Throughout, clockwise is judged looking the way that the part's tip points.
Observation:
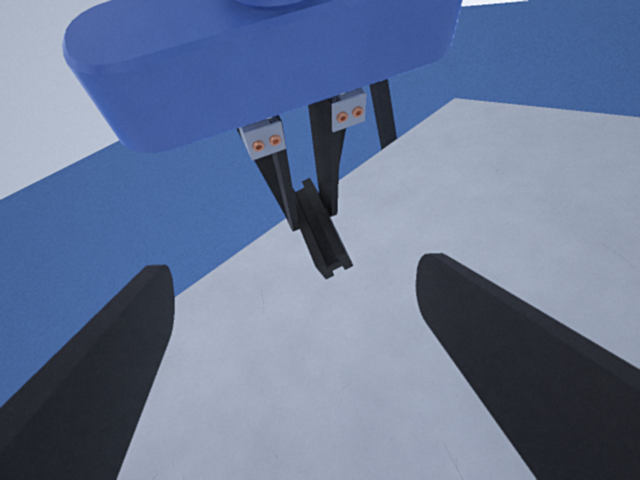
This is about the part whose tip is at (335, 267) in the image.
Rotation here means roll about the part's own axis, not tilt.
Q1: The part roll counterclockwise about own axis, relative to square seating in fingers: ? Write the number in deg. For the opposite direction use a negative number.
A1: -15
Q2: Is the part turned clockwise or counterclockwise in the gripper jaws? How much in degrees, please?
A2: clockwise, 15°
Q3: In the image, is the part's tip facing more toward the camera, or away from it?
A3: toward
